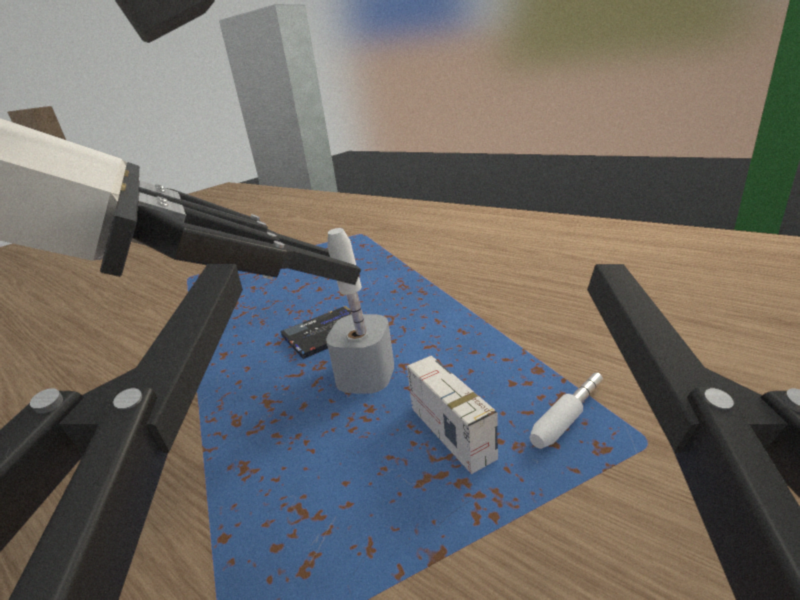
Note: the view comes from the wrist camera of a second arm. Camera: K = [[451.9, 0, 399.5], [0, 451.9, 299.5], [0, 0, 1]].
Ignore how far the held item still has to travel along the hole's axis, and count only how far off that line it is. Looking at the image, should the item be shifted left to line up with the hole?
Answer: Yes
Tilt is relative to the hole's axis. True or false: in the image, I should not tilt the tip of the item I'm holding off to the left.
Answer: False
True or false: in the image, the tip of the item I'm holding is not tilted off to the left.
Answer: True
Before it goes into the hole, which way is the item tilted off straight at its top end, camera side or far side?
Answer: Camera side
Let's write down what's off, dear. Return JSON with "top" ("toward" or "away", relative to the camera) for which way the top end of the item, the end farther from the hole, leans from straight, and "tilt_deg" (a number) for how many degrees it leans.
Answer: {"top": "toward", "tilt_deg": 2}
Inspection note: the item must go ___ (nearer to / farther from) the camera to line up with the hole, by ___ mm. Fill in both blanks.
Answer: Farther from, 5 mm
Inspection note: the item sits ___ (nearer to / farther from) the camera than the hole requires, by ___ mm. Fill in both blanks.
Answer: Nearer to, 5 mm
